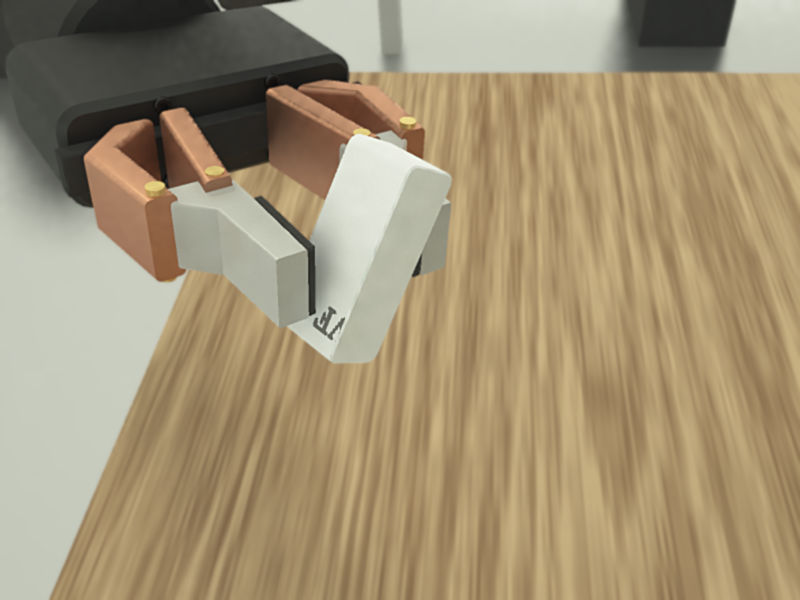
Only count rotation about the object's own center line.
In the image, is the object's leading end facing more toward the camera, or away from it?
toward
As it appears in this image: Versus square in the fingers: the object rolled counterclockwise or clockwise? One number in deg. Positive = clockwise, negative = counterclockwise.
28
